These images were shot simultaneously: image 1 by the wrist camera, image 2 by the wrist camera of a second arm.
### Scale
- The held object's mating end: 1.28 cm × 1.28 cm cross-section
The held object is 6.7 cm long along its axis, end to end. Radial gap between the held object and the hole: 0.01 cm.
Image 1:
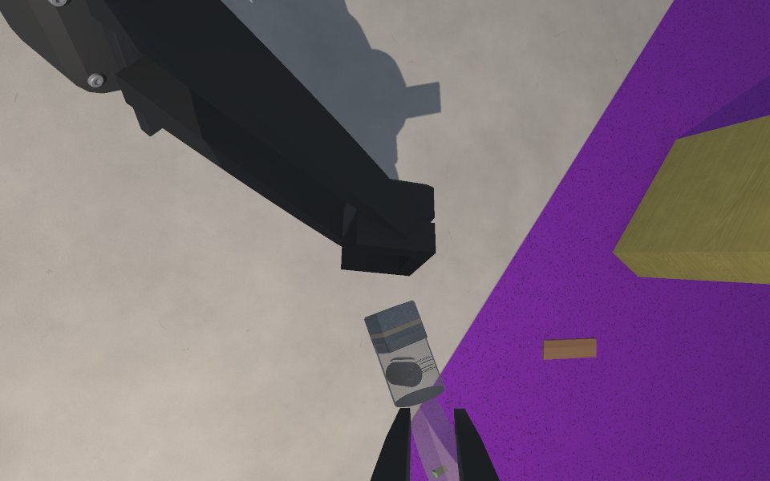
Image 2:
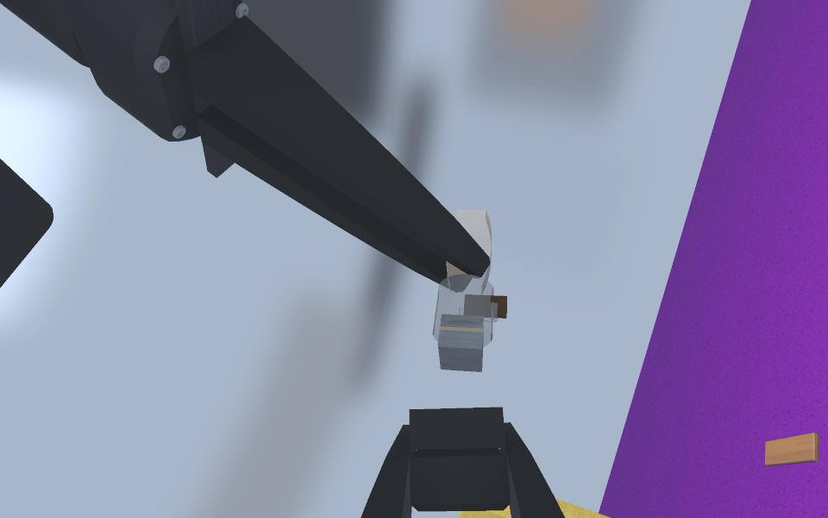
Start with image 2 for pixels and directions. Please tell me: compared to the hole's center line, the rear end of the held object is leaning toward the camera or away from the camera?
Away
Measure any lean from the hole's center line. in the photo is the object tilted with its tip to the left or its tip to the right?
left
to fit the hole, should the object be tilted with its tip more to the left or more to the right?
right
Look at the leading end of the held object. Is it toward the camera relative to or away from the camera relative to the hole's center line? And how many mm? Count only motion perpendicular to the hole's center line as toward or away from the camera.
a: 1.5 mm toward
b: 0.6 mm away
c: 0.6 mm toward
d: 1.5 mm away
d
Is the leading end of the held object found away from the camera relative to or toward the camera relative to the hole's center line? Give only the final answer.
Away
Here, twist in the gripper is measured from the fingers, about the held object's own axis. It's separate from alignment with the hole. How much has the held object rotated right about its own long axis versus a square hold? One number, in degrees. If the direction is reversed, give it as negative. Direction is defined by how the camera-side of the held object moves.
-26
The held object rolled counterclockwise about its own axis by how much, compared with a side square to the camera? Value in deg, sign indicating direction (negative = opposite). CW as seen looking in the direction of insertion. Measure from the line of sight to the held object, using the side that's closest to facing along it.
-4
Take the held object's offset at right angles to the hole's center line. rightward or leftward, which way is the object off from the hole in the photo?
rightward
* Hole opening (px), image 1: (385, 261)
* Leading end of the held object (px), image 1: (388, 309)
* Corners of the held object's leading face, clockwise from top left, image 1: (364, 317), (398, 304), (412, 300), (376, 313)
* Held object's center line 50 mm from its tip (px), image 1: (446, 470)
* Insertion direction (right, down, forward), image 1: [0.01, -0.93, 0.37]
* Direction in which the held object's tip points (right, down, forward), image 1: [-0.34, -0.93, 0.13]
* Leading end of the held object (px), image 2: (460, 359)
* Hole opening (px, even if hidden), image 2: (455, 411)
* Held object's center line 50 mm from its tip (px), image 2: (469, 244)
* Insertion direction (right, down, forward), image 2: [0.02, 0.93, -0.36]
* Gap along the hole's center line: 14.6 mm
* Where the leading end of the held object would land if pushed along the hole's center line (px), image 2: (463, 411)
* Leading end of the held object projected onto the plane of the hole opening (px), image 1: (388, 264)
